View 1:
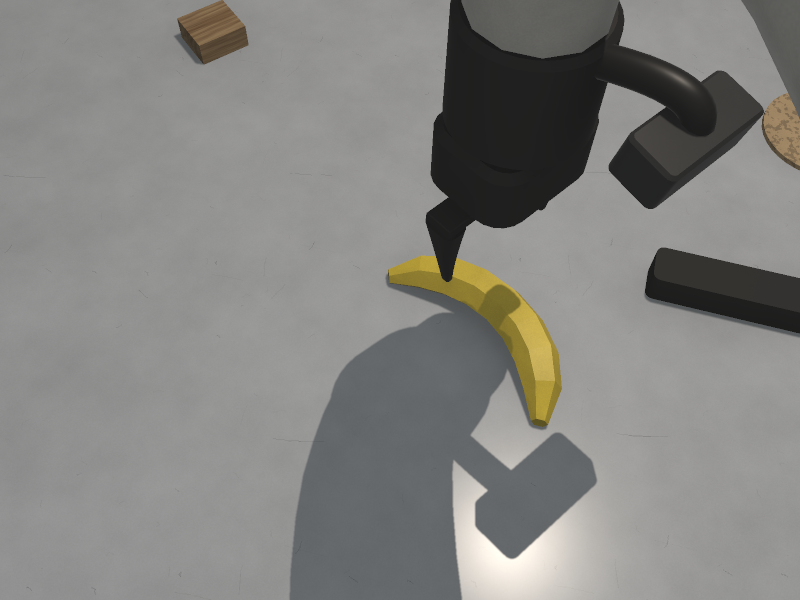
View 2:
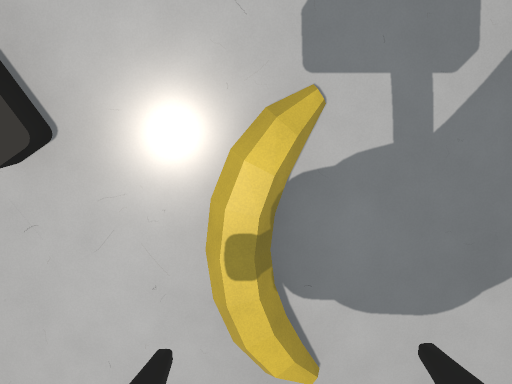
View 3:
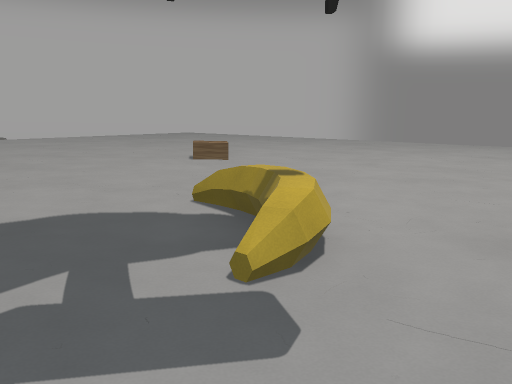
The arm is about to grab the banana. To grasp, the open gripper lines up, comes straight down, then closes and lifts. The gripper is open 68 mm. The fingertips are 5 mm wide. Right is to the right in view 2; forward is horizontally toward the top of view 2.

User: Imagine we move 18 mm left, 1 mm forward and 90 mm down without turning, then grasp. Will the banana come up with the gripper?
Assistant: Yes.

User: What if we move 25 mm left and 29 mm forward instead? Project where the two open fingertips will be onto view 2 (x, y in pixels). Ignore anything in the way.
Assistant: (75, 255) and (333, 249)

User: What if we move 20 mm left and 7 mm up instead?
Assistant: (92, 370) and (352, 364)

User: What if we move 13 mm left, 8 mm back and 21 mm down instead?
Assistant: (144, 342) and (354, 338)
